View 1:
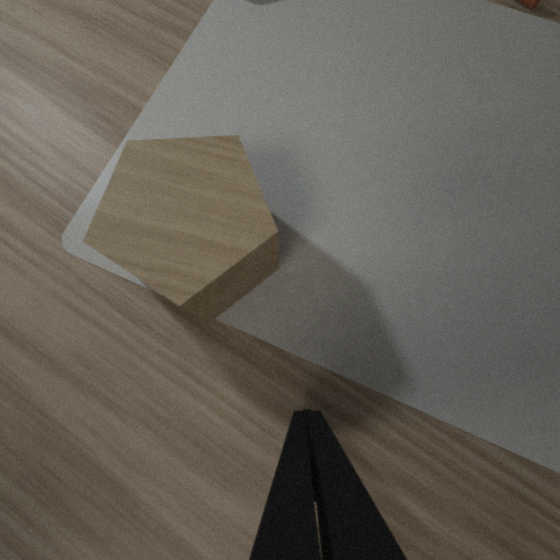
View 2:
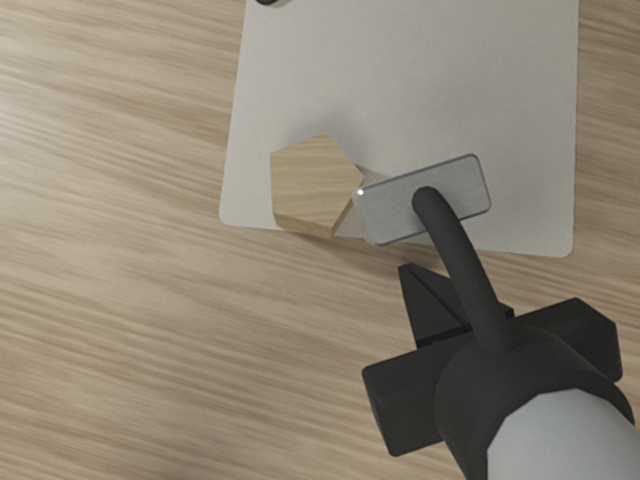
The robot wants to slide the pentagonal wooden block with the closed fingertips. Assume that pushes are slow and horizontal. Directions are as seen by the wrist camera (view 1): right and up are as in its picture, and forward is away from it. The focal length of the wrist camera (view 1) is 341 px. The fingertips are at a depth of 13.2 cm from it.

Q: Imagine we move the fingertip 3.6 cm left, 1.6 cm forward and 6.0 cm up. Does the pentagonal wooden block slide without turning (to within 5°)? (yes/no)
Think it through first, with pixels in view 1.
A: The push goes from (306, 424) to (221, 272).
In view 1, it goes mostly up.
The center of mass is at (196, 232). Projected to the push's height, it's at (205, 246).
The push's line passes through the center of mass.
Pushing up, through the center of mass, slides it with almost no turn.
Answer: yes
